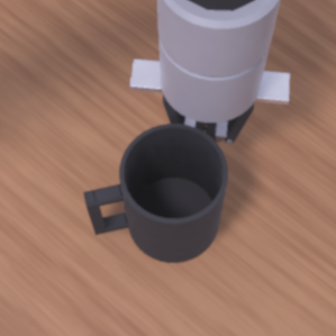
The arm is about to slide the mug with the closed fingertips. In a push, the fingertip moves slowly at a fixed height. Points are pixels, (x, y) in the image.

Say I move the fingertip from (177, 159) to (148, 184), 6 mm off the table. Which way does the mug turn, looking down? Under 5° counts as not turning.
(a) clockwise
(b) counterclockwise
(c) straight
b
